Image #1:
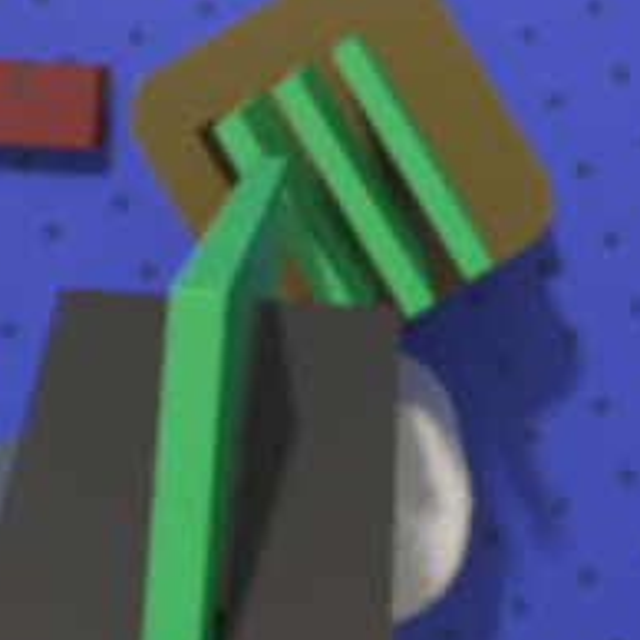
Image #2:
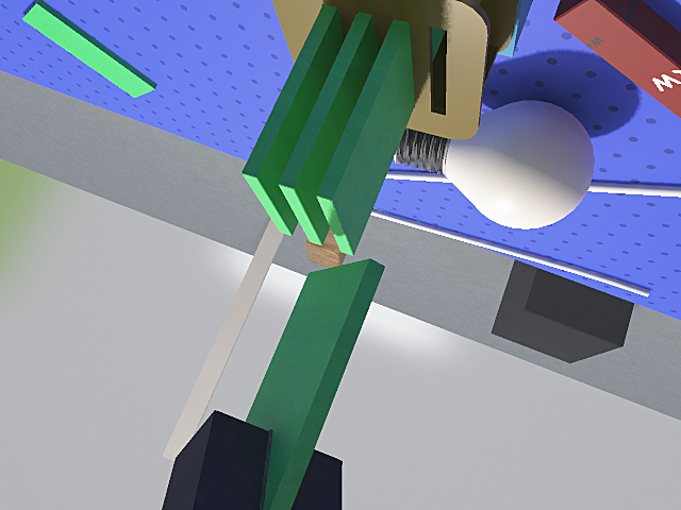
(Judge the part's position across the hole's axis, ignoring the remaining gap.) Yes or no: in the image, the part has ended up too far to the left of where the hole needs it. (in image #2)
Yes
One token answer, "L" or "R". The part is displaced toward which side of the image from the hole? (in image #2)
L
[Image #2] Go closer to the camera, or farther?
Farther.
